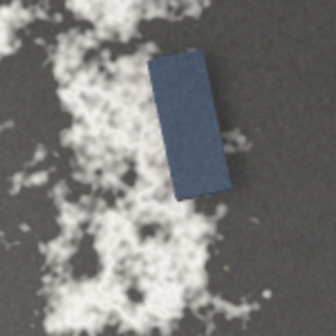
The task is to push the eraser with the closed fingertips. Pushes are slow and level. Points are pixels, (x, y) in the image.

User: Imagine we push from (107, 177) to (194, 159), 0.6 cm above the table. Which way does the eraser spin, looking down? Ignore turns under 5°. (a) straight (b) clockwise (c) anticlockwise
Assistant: c
